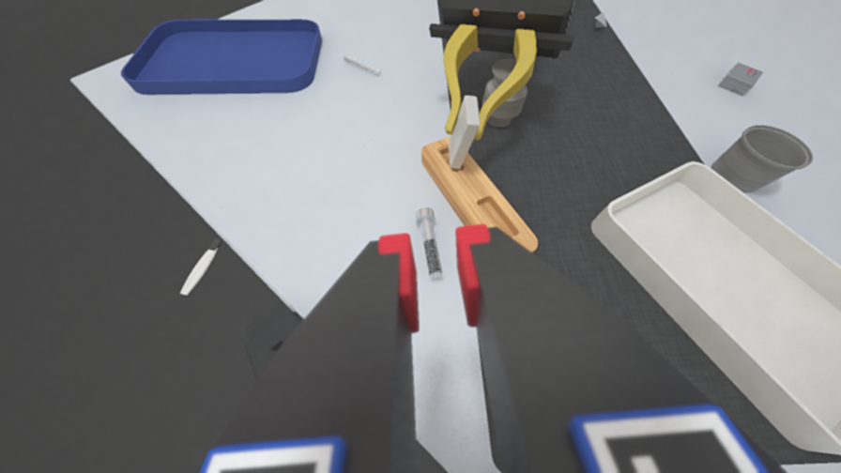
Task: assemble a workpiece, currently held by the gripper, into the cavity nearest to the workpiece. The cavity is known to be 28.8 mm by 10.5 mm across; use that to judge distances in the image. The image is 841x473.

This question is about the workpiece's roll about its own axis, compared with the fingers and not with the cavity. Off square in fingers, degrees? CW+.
-24°
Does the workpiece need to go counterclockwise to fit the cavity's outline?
Yes
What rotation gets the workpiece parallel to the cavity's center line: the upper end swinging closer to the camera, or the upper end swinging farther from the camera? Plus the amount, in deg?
Farther, 5 degrees
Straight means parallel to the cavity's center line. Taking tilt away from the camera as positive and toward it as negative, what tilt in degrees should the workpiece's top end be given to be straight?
+5°
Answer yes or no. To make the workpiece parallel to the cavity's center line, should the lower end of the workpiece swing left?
No
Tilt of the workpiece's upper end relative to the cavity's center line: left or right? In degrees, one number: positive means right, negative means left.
+9
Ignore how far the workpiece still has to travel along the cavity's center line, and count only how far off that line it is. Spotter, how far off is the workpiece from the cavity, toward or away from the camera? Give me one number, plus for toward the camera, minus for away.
+2.1 mm
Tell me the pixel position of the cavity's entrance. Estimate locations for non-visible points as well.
[452, 157]
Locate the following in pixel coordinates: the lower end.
[454, 155]
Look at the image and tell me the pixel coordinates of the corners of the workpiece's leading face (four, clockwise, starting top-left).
[448, 142], [457, 143], [459, 168], [450, 167]
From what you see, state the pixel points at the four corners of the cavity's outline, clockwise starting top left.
[439, 149], [449, 145], [465, 166], [455, 170]
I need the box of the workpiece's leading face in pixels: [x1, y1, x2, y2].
[448, 142, 459, 168]
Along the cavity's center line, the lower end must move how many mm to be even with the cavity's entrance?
5.0 mm
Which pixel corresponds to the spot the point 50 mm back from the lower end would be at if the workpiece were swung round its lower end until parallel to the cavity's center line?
[462, 103]
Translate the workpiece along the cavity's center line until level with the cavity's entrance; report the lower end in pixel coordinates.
[453, 159]
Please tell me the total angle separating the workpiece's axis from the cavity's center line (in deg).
10 degrees
